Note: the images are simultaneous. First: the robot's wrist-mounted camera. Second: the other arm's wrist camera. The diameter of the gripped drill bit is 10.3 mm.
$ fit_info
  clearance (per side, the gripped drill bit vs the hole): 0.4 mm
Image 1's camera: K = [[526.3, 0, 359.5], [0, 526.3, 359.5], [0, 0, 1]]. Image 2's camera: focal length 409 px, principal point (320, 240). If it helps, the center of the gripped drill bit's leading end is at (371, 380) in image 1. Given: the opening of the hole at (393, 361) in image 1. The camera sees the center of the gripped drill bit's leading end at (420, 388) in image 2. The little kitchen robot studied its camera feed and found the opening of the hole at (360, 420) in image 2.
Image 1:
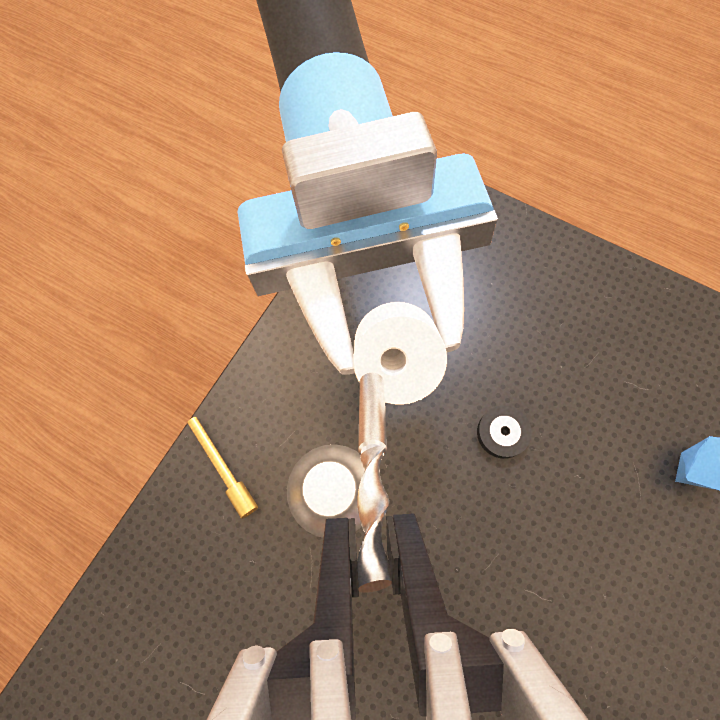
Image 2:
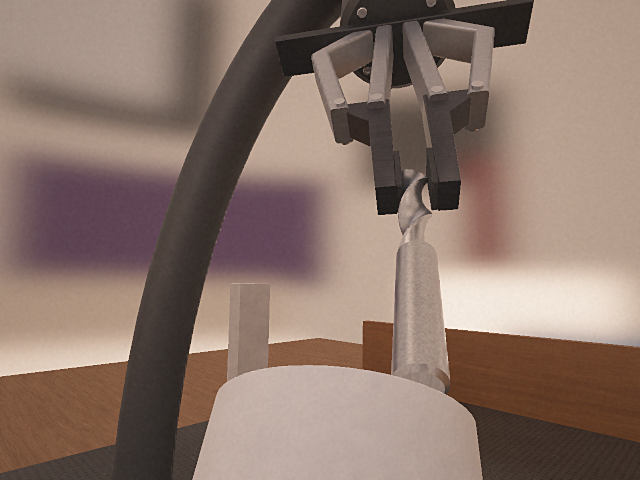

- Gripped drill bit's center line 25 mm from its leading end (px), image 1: (372, 420)
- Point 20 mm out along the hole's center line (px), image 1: (396, 377)
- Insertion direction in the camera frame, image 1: [0.01, -0.31, 0.95]
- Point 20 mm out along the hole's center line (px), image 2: (365, 311)
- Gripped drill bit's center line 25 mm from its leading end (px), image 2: (417, 296)
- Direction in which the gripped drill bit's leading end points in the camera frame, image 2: [-0.18, 0.53, -0.83]
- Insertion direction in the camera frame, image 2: [-0.12, 0.75, -0.65]
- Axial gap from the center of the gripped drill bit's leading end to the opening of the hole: 8 mm
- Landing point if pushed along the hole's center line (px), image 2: (422, 436)
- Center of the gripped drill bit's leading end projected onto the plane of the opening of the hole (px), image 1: (371, 374)

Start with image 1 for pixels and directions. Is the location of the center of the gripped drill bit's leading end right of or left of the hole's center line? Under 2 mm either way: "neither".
Left

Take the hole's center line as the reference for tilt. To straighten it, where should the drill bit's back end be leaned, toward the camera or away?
It should be leaned toward the camera.

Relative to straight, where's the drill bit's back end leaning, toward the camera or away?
It's leaning away from the camera.

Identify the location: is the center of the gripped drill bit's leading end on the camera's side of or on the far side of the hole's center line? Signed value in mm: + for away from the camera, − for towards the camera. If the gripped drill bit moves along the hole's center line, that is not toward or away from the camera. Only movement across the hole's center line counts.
5

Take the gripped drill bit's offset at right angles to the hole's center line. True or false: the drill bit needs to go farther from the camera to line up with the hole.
False

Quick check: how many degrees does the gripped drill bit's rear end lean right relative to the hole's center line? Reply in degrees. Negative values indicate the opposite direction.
-2
